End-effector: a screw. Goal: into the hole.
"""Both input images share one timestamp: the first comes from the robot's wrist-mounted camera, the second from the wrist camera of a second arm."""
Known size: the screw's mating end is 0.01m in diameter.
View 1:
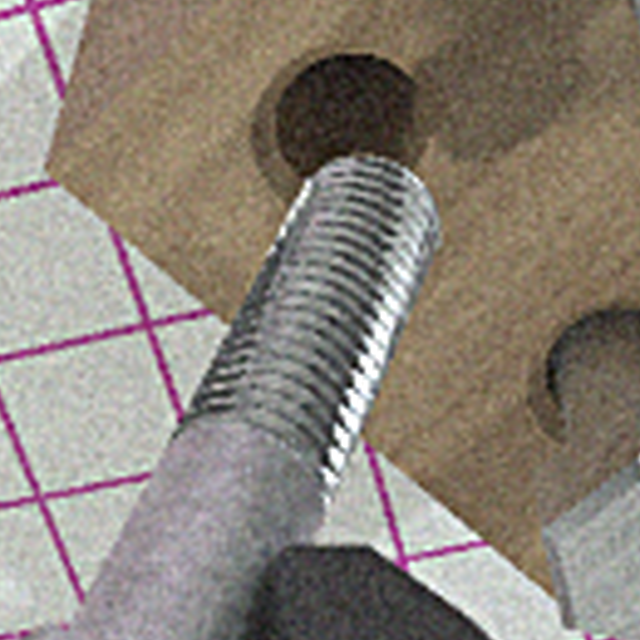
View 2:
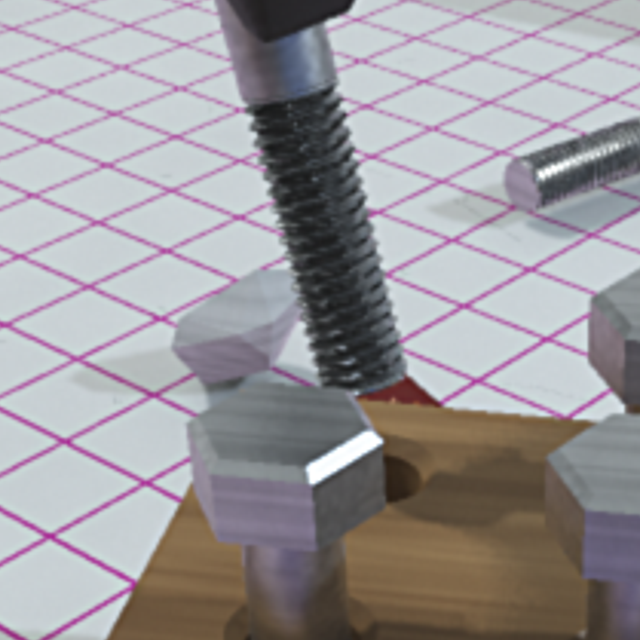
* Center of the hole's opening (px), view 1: [353, 135]
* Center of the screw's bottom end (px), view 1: [371, 215]
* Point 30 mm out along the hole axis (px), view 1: [363, 356]
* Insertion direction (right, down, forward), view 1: [0.10, -0.48, 0.87]
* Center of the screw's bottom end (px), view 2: [364, 381]
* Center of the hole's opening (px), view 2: [368, 468]
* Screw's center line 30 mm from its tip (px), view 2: [289, 88]
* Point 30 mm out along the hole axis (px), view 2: [354, 207]
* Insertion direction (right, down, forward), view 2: [-0.01, 0.76, 0.65]
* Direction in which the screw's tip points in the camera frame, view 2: [0.20, 0.85, 0.50]
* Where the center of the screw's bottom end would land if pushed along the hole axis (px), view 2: [369, 473]
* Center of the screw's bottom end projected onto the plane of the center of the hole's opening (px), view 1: [367, 142]

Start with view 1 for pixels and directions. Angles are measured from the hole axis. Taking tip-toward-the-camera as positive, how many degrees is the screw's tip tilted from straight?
2.9 degrees

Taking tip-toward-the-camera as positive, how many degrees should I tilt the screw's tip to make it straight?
-2.9 degrees

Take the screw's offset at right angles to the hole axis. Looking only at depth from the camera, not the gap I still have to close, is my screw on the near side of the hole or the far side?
It's on the far side.

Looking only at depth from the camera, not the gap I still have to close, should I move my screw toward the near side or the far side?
Toward the near side.

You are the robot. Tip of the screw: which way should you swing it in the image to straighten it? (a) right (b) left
b

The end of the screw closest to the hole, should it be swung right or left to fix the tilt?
It should be swung left.

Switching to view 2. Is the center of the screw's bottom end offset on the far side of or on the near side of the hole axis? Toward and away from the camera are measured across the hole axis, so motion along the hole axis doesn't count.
Near side
